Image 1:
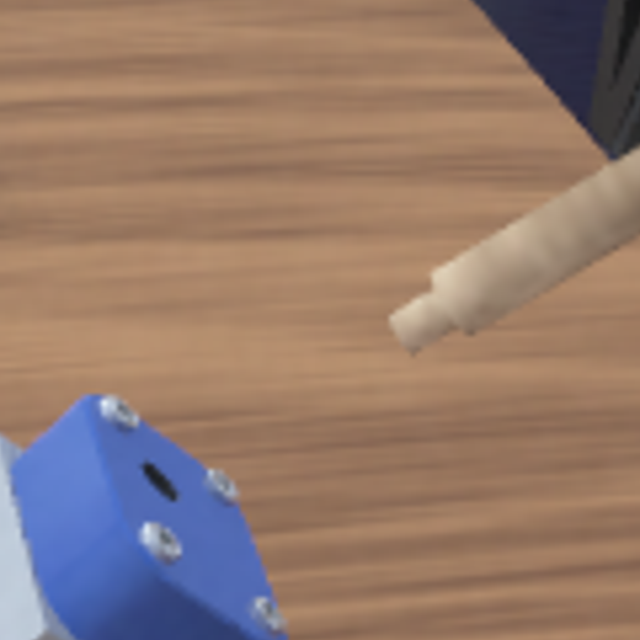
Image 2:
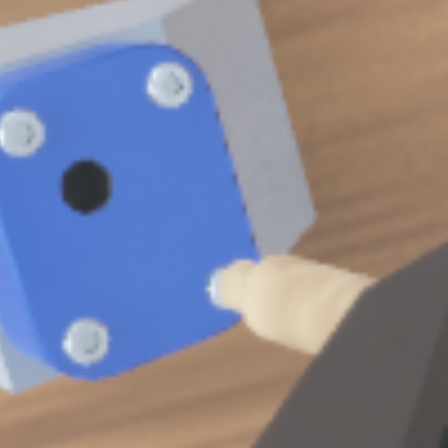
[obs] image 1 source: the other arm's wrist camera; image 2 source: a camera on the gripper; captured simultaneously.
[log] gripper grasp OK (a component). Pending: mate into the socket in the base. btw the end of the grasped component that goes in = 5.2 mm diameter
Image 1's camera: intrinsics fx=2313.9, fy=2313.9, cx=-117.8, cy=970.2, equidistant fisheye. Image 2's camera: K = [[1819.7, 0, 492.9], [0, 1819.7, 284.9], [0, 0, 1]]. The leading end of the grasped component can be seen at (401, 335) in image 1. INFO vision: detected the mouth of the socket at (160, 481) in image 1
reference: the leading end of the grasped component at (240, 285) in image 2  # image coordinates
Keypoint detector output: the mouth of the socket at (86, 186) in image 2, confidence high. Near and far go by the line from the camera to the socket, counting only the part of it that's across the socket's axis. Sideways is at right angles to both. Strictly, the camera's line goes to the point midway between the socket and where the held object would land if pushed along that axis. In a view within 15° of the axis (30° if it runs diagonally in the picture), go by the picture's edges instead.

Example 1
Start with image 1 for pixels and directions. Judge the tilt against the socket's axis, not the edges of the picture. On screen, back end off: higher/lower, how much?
Lower, 9°
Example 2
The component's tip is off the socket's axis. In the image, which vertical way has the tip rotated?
Up
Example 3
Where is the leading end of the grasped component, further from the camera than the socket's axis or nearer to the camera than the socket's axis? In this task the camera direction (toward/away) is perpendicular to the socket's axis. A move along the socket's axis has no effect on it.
nearer
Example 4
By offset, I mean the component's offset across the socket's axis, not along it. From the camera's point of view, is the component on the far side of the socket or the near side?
The near side
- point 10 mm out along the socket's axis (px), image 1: (219, 429)
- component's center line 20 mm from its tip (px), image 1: (548, 246)
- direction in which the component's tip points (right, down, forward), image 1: [-0.75, 0.41, 0.52]
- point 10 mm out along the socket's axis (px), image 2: (117, 192)
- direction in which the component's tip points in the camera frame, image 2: [-0.64, -0.17, 0.75]
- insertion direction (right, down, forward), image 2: [-0.52, -0.11, 0.84]
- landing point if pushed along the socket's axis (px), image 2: (116, 251)
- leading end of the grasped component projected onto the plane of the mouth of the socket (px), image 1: (181, 528)
